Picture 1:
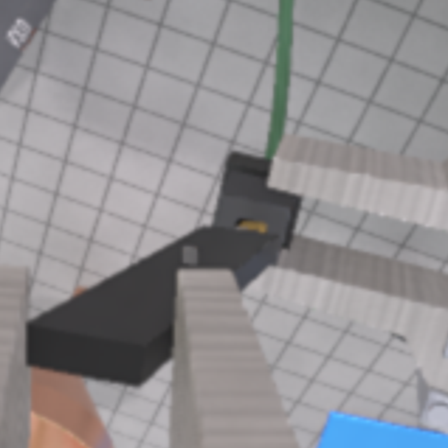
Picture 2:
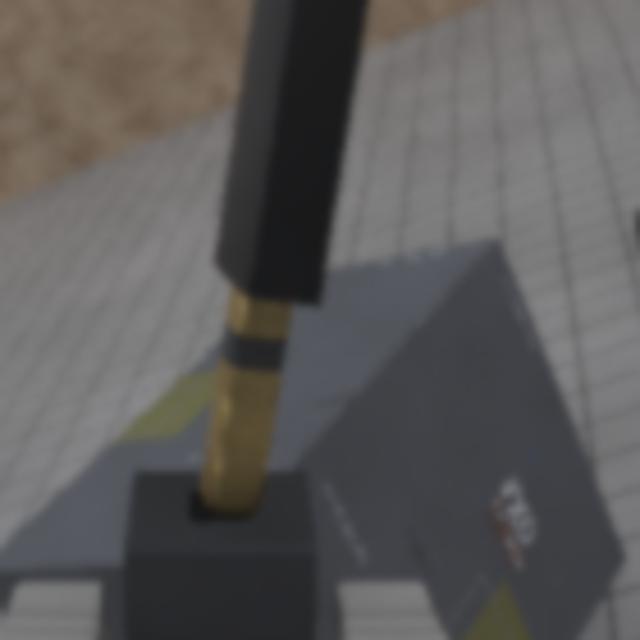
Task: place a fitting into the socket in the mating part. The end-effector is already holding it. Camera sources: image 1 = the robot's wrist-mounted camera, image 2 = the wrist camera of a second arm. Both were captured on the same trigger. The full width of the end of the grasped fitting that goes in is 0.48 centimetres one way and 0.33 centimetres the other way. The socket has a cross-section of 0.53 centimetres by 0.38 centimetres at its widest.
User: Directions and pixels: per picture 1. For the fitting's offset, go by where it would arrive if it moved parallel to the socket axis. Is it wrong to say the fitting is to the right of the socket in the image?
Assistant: No
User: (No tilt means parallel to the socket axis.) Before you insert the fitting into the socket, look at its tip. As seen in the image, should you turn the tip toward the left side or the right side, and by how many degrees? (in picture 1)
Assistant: The left side, 8 degrees
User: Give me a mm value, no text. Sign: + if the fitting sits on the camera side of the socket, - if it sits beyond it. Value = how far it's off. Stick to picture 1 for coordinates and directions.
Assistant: 1
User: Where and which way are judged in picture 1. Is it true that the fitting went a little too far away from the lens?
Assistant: No
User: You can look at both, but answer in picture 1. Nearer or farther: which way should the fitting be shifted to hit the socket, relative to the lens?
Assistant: Farther
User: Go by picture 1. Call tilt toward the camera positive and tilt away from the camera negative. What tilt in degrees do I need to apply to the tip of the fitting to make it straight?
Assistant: +8°
